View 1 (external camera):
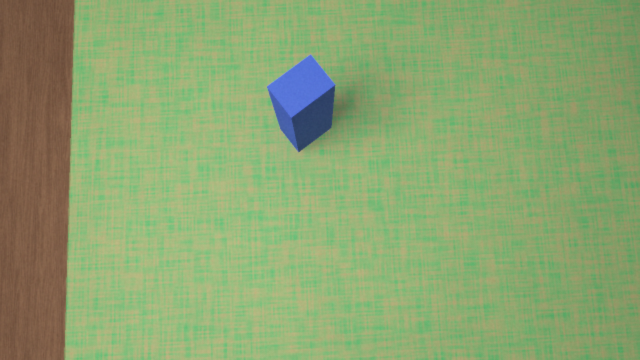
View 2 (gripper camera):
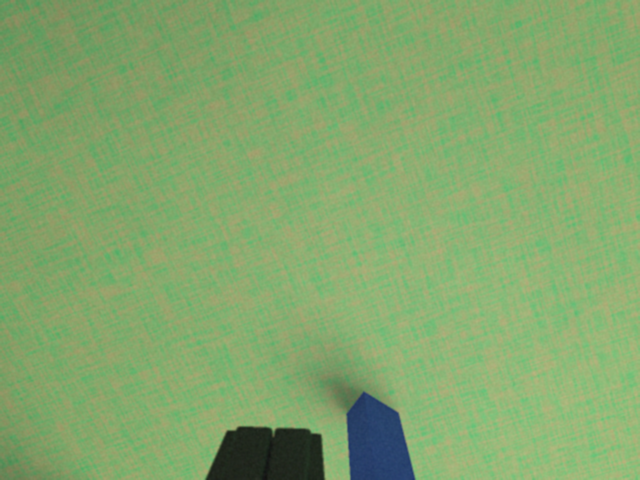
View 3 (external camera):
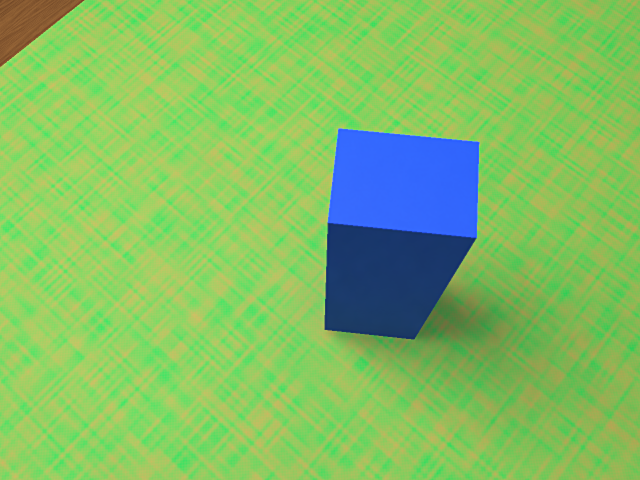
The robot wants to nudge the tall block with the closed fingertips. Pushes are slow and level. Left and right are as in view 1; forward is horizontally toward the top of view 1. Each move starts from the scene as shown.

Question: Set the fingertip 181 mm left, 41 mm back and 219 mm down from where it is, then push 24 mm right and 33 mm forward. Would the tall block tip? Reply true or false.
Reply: false

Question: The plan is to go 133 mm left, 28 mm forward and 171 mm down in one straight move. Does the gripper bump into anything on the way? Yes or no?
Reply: Yes

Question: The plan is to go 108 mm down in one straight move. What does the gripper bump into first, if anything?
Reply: Nothing

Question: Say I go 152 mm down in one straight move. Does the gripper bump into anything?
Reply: No.
